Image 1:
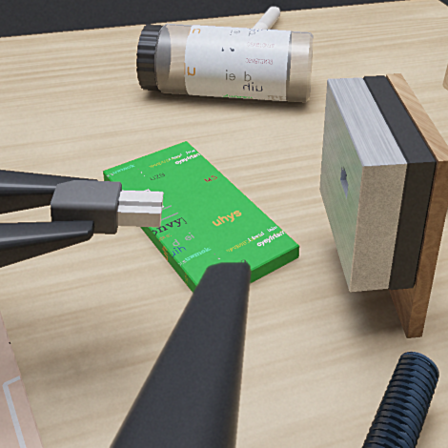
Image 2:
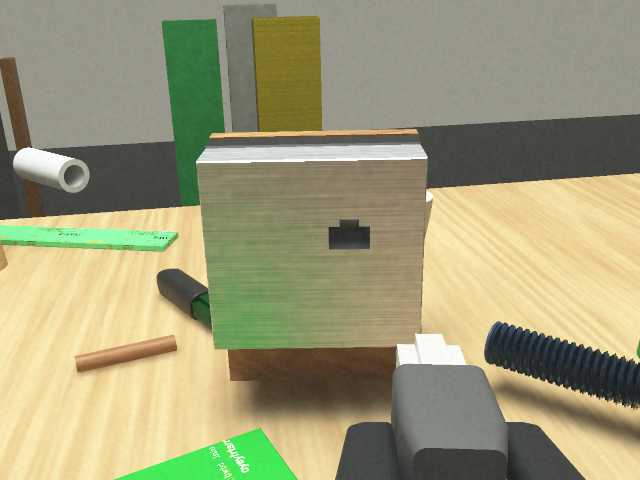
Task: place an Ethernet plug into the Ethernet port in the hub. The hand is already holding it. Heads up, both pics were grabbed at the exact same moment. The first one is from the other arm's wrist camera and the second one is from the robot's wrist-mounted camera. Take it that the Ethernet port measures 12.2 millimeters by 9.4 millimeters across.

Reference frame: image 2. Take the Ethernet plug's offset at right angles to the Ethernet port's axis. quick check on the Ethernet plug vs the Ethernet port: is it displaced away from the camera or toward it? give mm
toward the camera, 0.6 mm

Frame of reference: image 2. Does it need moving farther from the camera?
Yes.

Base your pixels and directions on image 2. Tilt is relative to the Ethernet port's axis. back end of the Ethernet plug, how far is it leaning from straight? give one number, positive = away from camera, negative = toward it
-6°

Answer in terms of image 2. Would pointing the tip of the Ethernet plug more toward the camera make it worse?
No

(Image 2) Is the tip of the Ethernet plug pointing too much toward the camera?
No

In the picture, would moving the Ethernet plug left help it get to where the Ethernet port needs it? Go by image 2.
Yes

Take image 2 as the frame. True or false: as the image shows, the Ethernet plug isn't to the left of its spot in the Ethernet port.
True

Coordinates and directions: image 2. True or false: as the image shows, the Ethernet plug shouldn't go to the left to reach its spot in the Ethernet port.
False
